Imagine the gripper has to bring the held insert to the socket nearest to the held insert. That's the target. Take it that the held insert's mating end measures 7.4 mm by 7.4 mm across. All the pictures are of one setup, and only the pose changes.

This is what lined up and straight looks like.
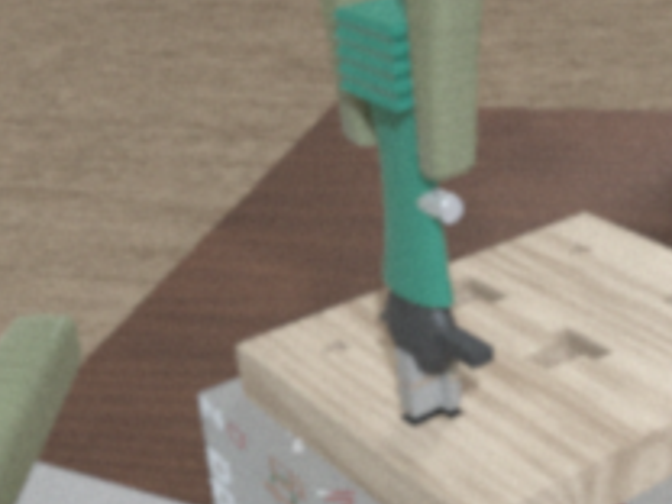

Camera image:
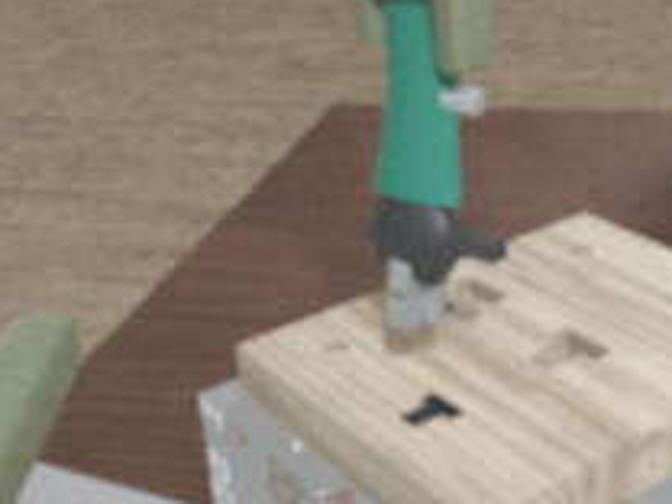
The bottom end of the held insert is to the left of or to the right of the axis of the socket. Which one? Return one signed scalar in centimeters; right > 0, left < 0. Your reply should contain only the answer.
-0.2
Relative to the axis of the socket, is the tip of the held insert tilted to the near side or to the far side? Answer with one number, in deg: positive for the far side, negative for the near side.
-7
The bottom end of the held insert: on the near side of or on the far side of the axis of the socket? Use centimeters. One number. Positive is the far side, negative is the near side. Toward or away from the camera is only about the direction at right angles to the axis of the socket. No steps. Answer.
+0.4
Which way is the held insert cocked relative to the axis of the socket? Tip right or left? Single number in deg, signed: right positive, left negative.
-7
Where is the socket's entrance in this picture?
(428, 412)
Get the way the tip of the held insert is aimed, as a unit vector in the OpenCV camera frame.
[-0.06, 0.97, 0.25]

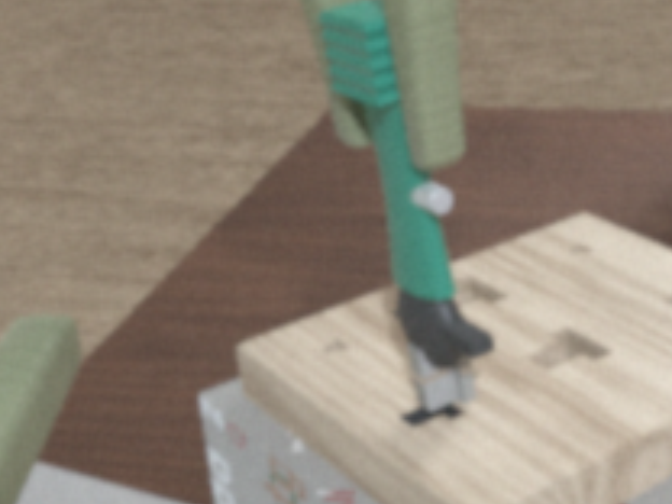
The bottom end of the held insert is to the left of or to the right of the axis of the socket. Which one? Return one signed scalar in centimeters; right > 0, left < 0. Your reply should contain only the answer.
+0.3
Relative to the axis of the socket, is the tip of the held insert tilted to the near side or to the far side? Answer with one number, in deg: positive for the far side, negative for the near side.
-3
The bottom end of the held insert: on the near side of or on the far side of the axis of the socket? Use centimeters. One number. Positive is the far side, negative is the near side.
+0.2
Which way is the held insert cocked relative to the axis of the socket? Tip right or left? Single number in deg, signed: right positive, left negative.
+5
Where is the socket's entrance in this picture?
(428, 412)
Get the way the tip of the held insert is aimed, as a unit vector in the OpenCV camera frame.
[0.14, 0.93, 0.33]

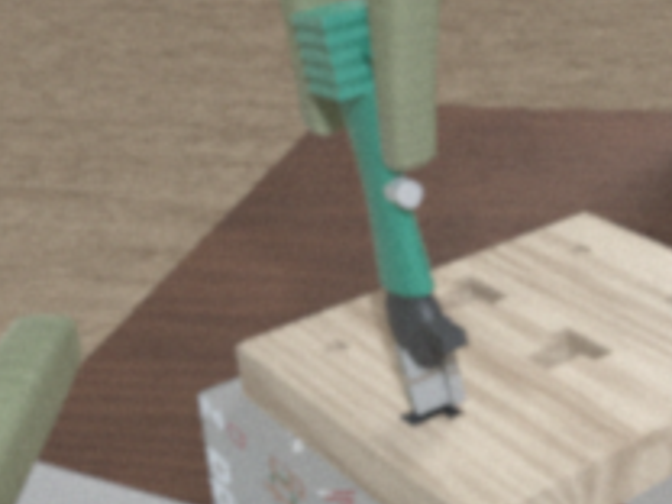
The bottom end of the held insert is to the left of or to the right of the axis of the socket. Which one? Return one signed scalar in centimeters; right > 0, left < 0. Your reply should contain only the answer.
+0.1
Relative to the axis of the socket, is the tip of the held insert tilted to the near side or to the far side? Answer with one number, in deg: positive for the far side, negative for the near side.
-8
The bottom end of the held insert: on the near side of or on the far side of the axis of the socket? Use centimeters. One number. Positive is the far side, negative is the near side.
+0.1
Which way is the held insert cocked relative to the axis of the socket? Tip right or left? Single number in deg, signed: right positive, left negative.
+8
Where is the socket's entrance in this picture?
(428, 412)
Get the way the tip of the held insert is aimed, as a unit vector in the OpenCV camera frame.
[0.20, 0.95, 0.25]
